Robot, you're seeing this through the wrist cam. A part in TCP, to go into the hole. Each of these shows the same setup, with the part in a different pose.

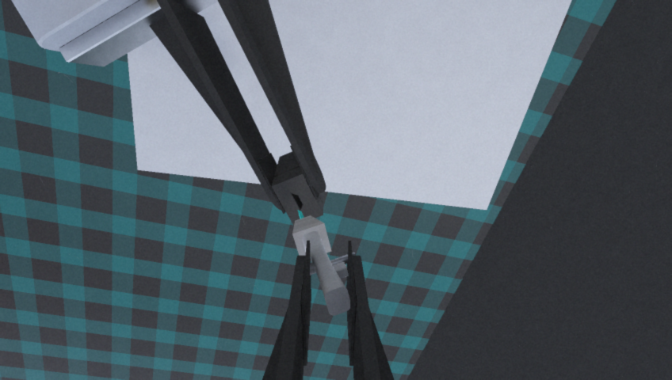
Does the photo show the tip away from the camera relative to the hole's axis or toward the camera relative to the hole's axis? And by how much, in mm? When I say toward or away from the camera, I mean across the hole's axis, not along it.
0 mm

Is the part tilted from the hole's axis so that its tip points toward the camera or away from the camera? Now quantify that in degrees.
Away, 8°

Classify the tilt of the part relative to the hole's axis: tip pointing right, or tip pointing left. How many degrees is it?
Left, 13°

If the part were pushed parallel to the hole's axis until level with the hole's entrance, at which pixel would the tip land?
(302, 202)

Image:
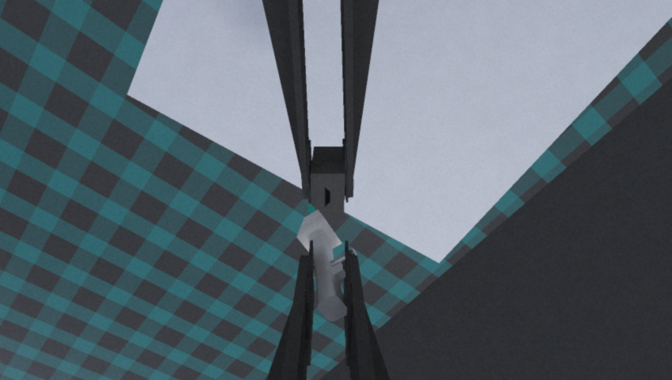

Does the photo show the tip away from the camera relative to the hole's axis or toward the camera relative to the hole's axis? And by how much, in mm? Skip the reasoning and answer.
Away, 1 mm

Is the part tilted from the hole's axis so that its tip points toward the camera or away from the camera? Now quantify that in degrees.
Away, 1°

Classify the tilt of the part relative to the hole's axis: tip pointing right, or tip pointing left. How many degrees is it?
Left, 8°

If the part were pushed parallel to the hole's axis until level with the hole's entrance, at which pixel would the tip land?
(314, 198)

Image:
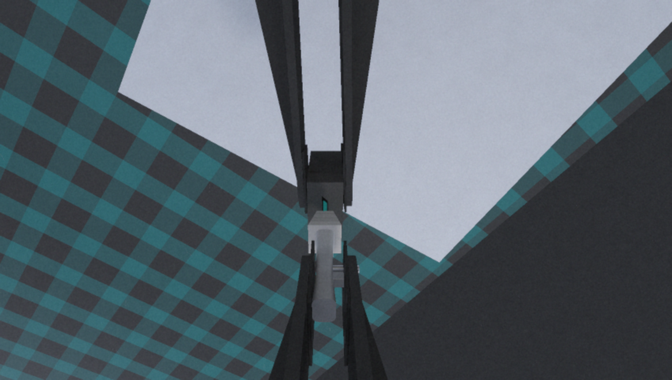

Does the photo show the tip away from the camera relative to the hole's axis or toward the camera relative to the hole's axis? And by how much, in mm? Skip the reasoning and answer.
0 mm

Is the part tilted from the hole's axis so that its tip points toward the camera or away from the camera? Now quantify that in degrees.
0°

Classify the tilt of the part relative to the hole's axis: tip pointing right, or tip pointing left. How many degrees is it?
0°

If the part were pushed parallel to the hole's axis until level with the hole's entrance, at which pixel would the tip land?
(325, 206)

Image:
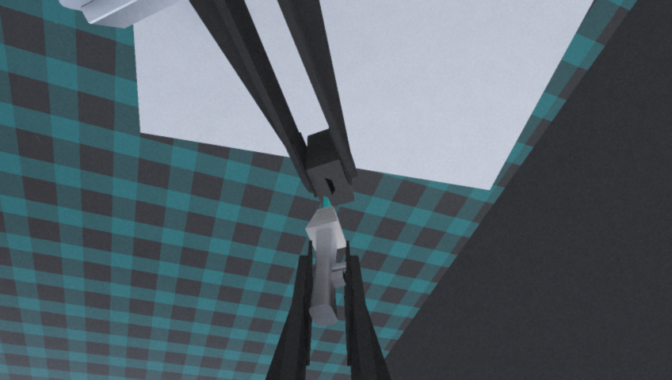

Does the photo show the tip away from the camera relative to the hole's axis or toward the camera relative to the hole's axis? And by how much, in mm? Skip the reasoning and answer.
0 mm

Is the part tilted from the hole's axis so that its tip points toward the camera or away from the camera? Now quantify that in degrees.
Away, 1°

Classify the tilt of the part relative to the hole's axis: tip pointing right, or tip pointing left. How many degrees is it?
Right, 3°

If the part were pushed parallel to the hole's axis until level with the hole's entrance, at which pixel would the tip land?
(327, 186)

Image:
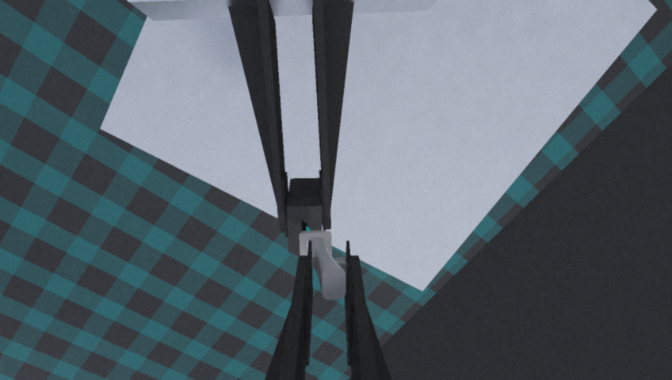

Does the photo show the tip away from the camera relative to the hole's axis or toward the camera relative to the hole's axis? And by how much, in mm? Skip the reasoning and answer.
Away, 1 mm

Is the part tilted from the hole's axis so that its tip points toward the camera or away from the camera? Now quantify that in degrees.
Away, 15°

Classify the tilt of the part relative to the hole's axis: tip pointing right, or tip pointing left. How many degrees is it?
Left, 7°

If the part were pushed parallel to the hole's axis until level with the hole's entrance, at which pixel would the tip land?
(308, 231)

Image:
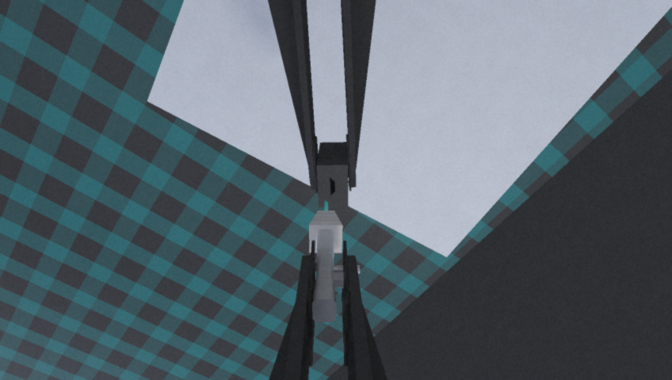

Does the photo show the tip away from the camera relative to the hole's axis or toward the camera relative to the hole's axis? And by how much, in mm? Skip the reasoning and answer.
Toward, 3 mm

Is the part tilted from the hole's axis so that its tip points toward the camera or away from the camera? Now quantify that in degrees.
Toward, 2°

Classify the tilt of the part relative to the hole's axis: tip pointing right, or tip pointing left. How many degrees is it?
Left, 1°

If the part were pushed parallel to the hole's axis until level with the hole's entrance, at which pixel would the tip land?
(328, 180)

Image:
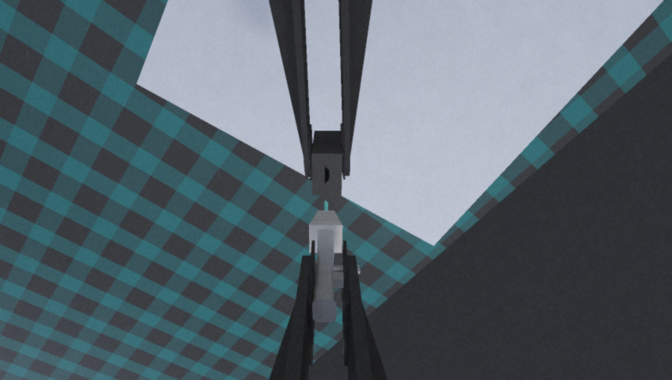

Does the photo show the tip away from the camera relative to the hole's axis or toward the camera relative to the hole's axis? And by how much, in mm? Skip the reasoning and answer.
0 mm

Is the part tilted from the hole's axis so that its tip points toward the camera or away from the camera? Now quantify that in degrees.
0°

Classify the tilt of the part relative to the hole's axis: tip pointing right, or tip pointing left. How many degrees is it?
0°

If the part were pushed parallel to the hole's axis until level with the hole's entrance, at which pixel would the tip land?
(326, 175)

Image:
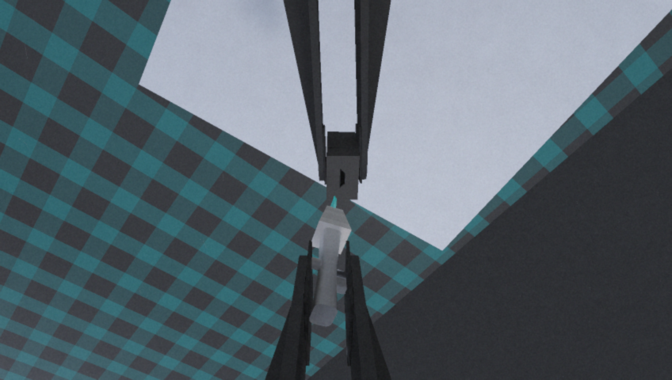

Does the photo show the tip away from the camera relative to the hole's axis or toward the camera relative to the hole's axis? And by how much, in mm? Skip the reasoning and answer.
0 mm

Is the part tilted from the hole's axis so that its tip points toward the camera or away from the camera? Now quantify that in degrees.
Toward, 4°

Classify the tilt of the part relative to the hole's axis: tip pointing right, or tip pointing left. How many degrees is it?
Right, 4°

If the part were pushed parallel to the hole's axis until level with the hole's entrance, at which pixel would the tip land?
(333, 179)
